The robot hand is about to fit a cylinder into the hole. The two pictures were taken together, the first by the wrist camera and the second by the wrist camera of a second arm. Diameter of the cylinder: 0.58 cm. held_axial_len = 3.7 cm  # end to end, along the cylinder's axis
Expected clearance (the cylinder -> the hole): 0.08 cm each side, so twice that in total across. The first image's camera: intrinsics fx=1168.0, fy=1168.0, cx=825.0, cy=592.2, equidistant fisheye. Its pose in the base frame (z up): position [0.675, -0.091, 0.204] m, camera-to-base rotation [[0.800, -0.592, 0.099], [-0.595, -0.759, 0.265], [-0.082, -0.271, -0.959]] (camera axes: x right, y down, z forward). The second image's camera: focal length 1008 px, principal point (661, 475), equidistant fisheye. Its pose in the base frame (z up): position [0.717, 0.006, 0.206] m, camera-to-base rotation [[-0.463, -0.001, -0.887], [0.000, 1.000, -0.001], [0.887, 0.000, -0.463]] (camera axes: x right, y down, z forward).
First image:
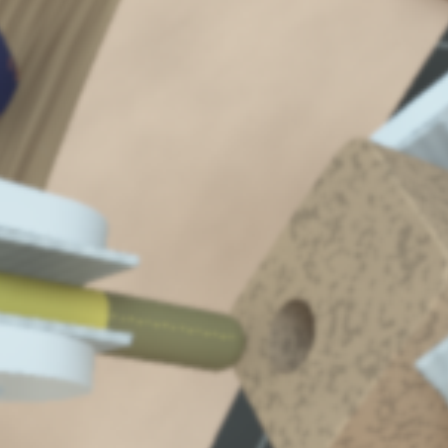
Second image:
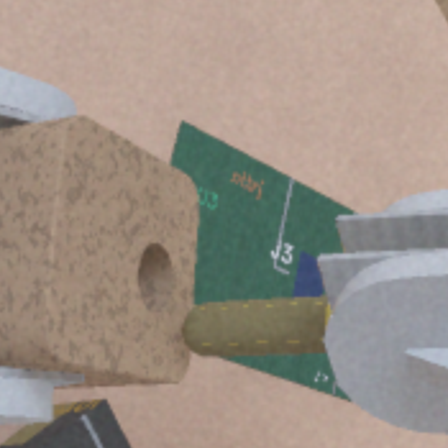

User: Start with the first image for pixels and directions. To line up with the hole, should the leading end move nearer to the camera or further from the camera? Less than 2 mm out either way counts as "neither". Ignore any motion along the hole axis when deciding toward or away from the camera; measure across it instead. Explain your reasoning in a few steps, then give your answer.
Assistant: The first image: leading end at (239, 346), hole at (290, 336)
The second image: leading end at (185, 331), hole at (156, 278)
Let g be the gap along the axis, d the offset away from the first image's camera, and s the offset downward in the first image
s ≈ 1.9 mm
In the first image it looks 5.0 mm out along the axis: 0.79 g + 0.61 d - 0.01 s = 5.0
In the second image it looks 5.9 mm across the axis (down is positive): 0.92 d - 0.38 s = 5.9
Solving: g = 0.8 mm, d = 7.2 mm
Final answer: nearer
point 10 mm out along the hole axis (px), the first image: (208, 320)
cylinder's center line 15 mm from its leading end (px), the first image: (116, 325)
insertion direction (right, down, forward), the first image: [0.42, -0.01, 0.91]
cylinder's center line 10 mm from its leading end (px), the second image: (268, 327)
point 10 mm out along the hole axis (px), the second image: (240, 272)
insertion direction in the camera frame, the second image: [-1.00, 0.00, 0.04]
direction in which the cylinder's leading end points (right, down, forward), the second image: [-1.00, 0.00, 0.04]
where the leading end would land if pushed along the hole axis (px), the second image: (179, 331)
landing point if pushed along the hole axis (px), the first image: (245, 347)
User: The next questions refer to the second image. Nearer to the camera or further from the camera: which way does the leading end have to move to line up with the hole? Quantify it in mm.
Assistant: 4.7 mm nearer
